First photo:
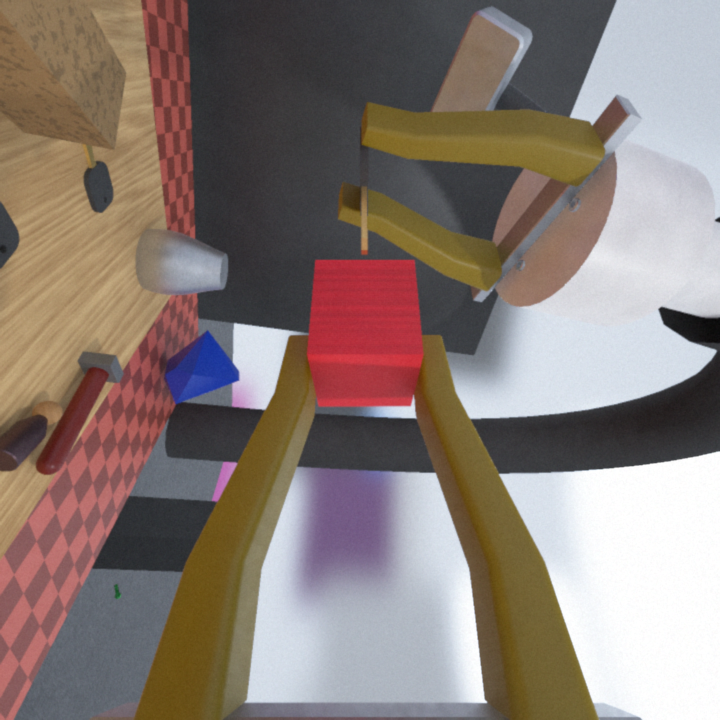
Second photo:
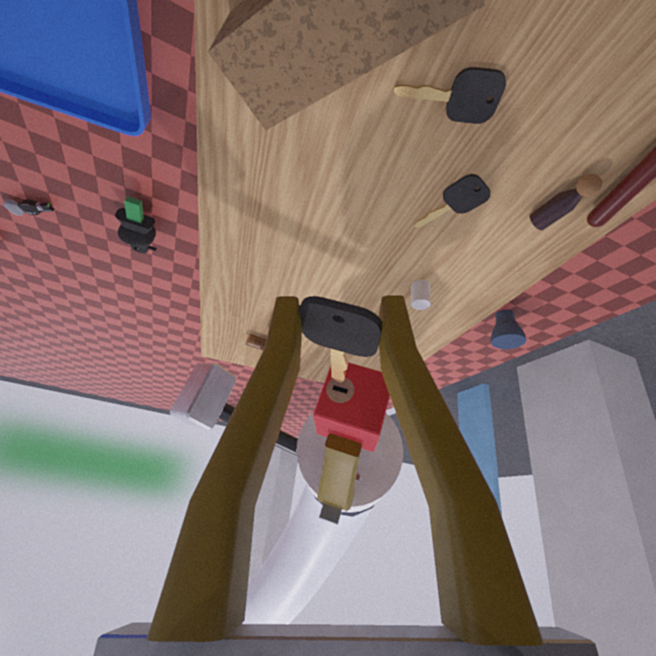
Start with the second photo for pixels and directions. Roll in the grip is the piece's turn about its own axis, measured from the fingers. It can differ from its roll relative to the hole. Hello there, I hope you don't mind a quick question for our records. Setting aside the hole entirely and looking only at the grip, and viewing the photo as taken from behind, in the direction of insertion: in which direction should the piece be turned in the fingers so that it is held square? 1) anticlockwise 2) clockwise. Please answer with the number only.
1
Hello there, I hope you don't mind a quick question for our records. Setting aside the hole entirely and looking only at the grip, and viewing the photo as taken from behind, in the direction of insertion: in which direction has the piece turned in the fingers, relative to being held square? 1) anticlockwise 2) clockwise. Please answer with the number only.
2
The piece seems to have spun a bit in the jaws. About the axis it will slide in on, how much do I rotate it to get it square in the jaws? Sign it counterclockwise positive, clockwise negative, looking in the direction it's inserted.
18°
